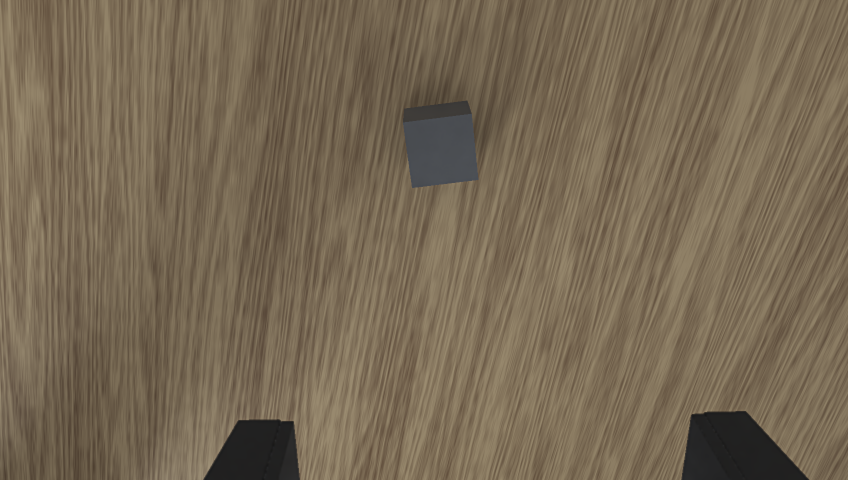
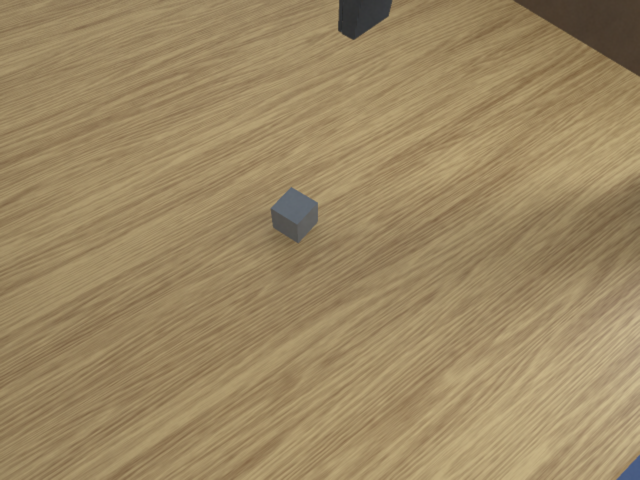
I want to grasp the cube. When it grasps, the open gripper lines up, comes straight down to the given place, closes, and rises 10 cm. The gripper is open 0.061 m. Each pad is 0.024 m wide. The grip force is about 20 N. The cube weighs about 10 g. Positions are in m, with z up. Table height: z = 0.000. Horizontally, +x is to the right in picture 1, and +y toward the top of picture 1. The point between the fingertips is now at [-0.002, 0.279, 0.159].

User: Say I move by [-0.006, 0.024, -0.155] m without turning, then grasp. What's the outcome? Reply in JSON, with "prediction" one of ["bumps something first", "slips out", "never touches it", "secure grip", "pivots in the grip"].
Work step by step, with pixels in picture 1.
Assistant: Open fingertips: [348, 121] and [521, 118]
Their height above the table: 0.004 m
Way in: clear.
The fingers overlap it by 0.018 m from their tips.
Width at the pads: 0.022 m
Once gripped, the pads press on it head-on.
Weight: about 10 g
Center of mass: [440, 143], 0.006 m horizontally from the middle of where it's gripped
The pads can hold that.
Answer: {"prediction": "secure grip"}
